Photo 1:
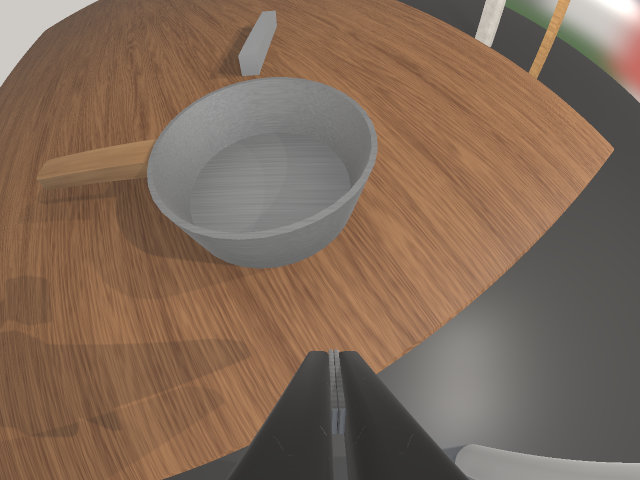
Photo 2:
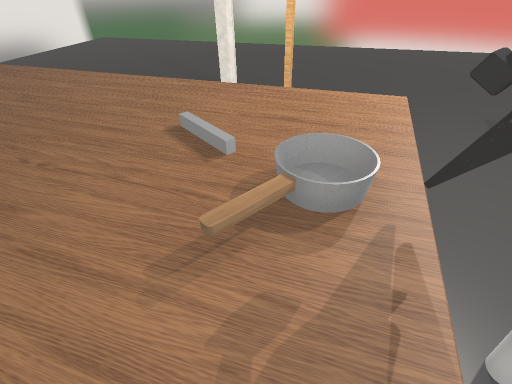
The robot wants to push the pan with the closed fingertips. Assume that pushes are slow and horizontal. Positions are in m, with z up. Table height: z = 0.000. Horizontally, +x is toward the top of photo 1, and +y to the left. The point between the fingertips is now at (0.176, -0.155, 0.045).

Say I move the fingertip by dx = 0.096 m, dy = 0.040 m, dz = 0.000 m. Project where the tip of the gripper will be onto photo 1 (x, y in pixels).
(255, 171)

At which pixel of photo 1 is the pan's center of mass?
(250, 172)

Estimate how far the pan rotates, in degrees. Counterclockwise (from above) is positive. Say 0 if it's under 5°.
0
